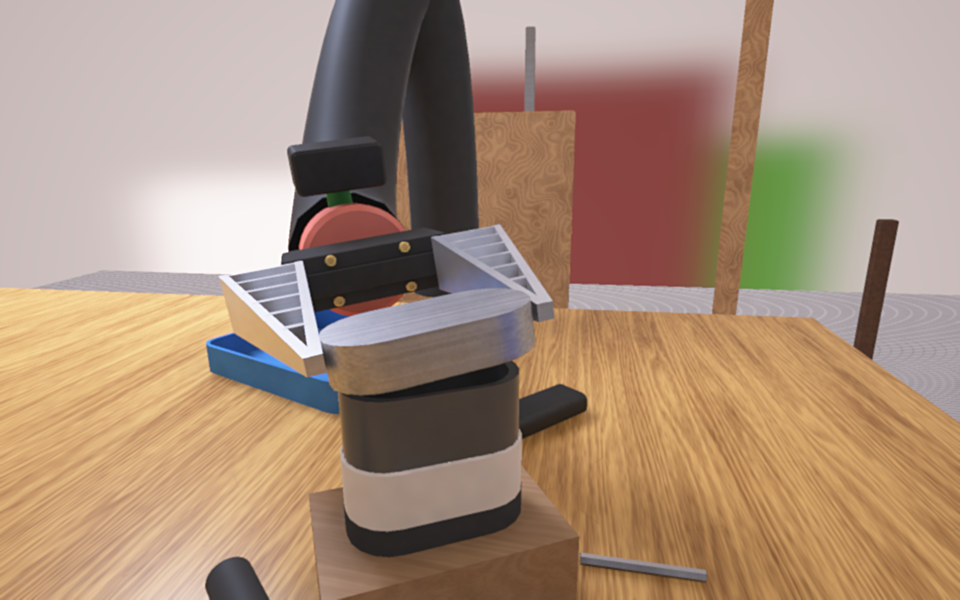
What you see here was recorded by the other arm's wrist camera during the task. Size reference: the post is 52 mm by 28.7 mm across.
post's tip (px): x=430, y=373
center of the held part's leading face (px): x=434, y=358
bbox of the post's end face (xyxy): [337, 351, 519, 402]
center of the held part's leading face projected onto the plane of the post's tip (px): x=434, y=377
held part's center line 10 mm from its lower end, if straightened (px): x=433, y=323
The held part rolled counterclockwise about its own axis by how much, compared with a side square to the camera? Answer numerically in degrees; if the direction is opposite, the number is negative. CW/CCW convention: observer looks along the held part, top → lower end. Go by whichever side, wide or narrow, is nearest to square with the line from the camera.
11
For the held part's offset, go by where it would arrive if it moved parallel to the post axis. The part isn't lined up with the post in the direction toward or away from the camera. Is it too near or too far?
Too near
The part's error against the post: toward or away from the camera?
Toward
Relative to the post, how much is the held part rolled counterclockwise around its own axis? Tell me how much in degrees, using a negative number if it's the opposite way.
-1
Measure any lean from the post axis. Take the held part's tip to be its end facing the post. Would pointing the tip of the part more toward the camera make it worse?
Yes
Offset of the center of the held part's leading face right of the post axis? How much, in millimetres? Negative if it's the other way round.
1.2
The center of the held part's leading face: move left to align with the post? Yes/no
yes
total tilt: 8°
